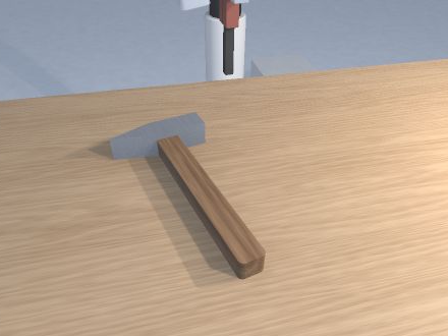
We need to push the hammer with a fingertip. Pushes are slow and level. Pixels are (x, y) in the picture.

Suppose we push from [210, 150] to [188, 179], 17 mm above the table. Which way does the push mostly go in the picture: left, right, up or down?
down

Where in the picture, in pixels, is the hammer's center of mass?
[170, 141]

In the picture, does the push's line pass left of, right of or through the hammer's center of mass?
Right of it

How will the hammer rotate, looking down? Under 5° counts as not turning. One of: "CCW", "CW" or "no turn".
CW
